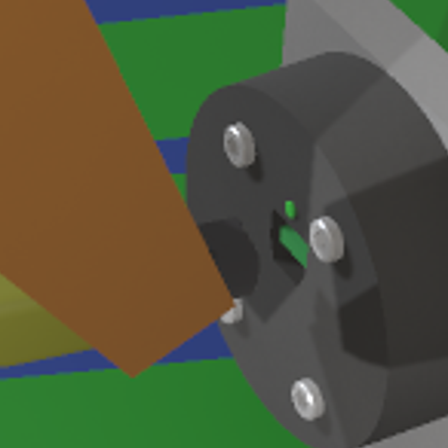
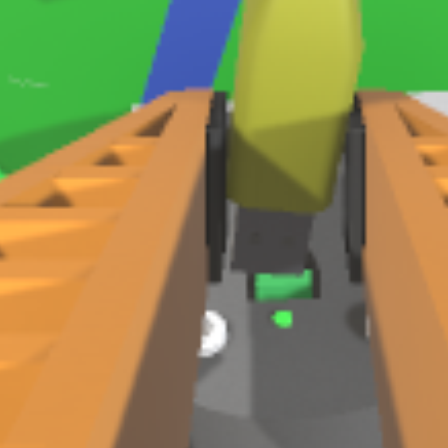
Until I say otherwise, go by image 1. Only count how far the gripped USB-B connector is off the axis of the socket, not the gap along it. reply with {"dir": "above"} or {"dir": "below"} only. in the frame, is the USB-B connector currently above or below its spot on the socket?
{"dir": "above"}
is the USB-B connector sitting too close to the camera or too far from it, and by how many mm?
too close to the camera, 2.7 mm
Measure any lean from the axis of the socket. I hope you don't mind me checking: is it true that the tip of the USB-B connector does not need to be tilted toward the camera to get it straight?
Yes
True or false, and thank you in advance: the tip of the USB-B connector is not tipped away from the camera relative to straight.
True
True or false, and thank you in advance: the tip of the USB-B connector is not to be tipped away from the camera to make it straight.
False
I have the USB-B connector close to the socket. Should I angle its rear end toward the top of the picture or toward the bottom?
Bottom
